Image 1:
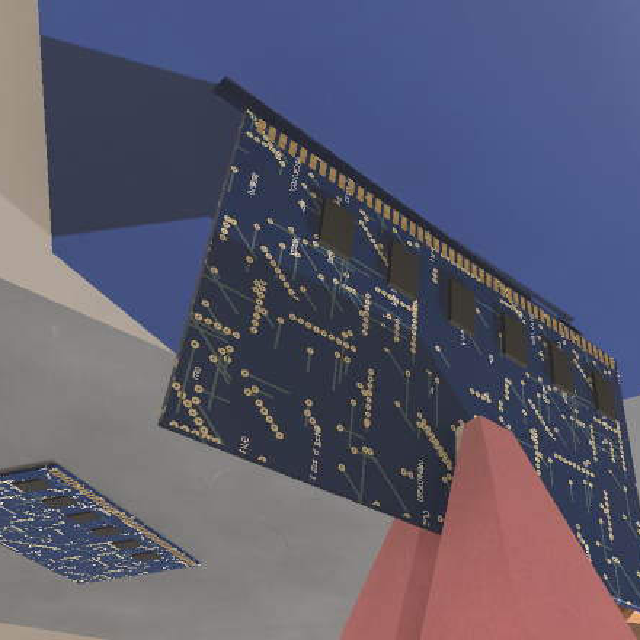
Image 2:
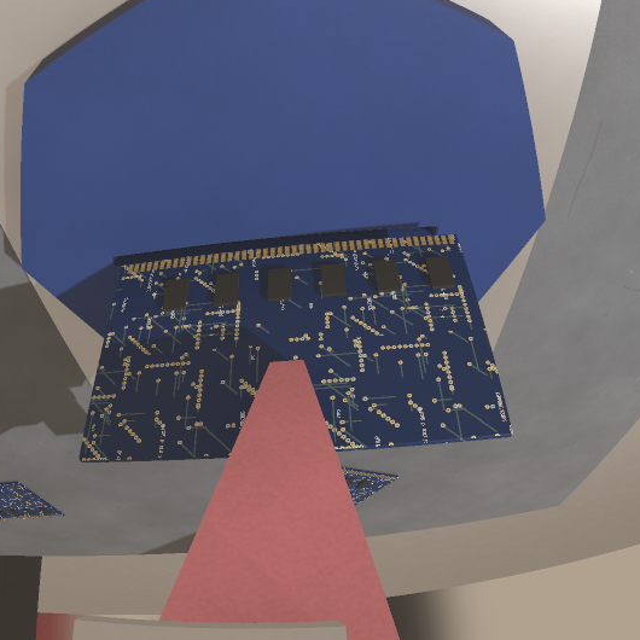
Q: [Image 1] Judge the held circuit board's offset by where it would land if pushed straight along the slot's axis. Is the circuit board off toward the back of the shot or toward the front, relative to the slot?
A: Toward the front
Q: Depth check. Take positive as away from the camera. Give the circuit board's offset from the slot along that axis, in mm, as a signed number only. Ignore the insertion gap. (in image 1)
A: -0.7
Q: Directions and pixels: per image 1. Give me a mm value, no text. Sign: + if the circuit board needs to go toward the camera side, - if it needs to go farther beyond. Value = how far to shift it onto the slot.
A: -0.7
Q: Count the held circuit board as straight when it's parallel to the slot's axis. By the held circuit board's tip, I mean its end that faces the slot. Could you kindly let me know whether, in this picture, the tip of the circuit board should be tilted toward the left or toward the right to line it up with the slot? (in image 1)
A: The tip should be tilted toward the left.
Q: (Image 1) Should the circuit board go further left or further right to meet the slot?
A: left
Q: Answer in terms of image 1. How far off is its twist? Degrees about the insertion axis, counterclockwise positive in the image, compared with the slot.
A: +4
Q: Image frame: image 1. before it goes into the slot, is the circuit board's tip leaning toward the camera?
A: no
